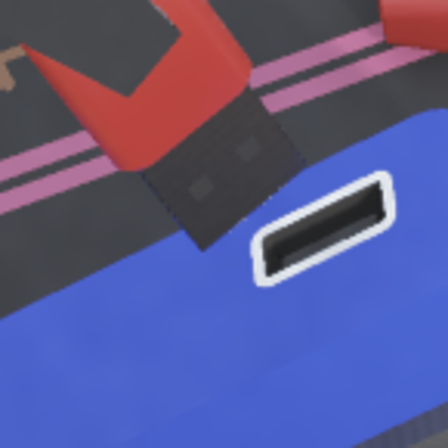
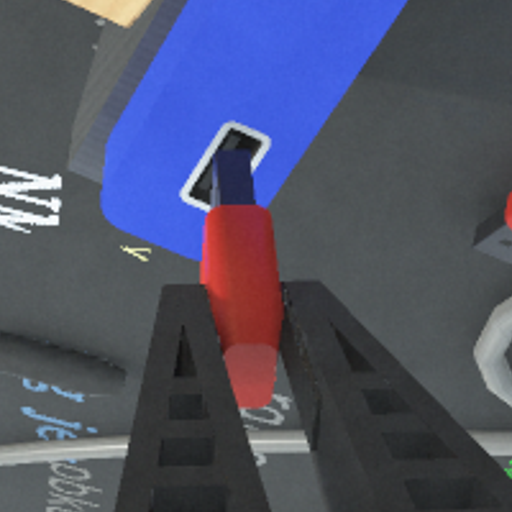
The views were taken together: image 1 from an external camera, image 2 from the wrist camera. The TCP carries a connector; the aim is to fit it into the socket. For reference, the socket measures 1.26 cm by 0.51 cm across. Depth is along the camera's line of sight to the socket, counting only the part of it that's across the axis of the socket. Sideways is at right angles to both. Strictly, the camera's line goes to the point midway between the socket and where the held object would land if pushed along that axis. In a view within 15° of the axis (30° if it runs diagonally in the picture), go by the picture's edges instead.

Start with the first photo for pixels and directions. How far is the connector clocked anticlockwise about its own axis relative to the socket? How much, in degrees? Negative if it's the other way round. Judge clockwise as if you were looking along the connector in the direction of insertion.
24.6
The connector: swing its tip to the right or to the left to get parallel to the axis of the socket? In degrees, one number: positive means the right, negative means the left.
4.3
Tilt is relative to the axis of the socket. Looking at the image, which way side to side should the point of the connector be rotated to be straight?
Right
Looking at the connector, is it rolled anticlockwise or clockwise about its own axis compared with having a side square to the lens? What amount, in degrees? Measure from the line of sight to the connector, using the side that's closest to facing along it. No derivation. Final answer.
2.8° anticlockwise
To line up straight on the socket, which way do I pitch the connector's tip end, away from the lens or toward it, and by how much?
Away from the lens, 4.3°
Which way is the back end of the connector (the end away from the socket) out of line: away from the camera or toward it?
Away from the camera
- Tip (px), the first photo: (247, 199)
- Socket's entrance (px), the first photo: (323, 229)
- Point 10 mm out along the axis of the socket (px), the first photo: (266, 165)
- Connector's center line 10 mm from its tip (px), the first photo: (190, 125)
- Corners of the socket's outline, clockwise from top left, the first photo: (260, 237), (380, 178), (387, 220), (265, 279)
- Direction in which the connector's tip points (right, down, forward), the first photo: [0.43, 0.72, 0.55]
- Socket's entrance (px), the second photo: (224, 168)
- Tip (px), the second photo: (229, 184)
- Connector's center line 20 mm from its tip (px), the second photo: (239, 289)
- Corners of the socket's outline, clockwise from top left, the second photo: (230, 126), (264, 141), (219, 209), (186, 195)
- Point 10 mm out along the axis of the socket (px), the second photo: (224, 212)
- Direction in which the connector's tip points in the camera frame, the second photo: [0.03, -0.71, 0.70]
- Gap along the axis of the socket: 8.2 mm
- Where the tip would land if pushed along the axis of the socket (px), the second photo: (229, 149)
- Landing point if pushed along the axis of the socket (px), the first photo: (294, 251)
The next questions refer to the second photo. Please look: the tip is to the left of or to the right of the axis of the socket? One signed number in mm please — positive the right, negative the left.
0.6
